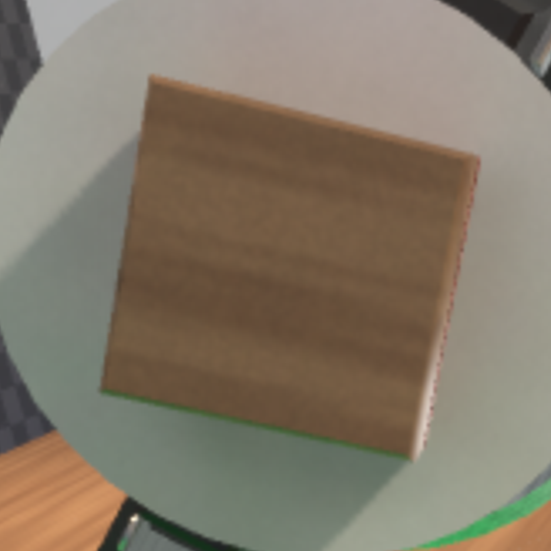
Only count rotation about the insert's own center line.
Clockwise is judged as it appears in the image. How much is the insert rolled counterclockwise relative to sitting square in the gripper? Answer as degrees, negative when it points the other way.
18

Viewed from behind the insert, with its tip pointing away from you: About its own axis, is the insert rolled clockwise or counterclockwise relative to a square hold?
Clockwise

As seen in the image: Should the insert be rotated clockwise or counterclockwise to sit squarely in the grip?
Clockwise

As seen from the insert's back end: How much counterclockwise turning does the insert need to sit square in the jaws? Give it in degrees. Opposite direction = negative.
18
